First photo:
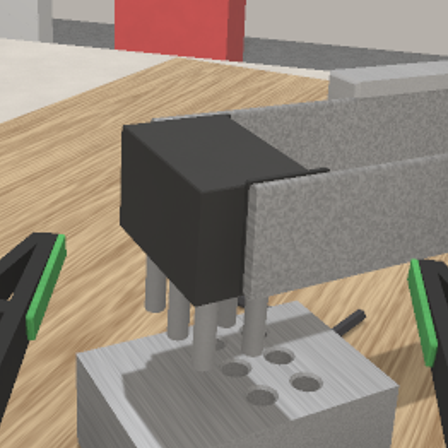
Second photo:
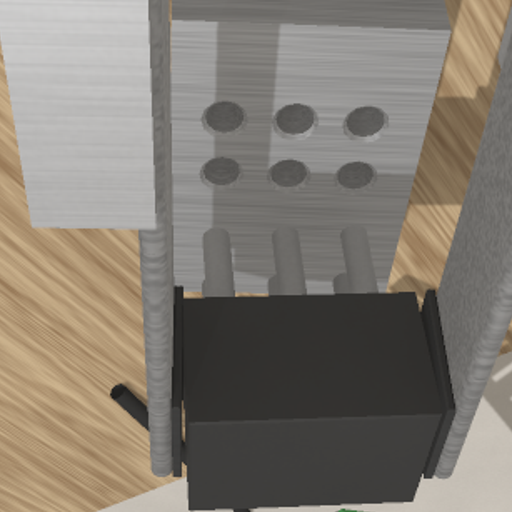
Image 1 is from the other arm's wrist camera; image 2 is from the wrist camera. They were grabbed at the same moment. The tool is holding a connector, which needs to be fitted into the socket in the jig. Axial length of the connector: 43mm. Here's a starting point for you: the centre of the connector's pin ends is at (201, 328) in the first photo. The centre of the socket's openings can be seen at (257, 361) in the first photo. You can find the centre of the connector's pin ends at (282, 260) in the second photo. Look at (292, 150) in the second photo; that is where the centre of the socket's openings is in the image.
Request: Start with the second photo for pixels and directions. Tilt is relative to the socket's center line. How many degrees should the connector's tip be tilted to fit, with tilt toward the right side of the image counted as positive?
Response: 2.9°
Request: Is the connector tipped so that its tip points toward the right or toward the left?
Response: Its tip points toward the left.
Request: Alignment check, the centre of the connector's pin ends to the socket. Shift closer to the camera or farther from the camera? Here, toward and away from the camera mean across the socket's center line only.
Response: Closer
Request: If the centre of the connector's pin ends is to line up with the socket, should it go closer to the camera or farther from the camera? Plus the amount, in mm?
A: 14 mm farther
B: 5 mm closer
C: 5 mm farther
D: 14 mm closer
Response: D
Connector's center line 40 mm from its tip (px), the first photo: (213, 163)
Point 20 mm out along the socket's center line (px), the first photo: (262, 286)
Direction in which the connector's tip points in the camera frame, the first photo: [-0.09, 0.92, 0.38]
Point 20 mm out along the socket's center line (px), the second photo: (297, 232)
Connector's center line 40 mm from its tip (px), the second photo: (306, 447)
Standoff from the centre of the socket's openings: 12 mm
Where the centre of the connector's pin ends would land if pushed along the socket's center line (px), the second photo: (279, 212)
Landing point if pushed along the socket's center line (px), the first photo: (199, 374)
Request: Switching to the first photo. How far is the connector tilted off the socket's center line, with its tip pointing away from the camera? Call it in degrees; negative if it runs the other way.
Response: +2.6
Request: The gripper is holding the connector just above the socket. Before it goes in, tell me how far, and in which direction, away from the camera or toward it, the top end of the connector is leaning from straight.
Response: 2.6 degrees, toward the camera
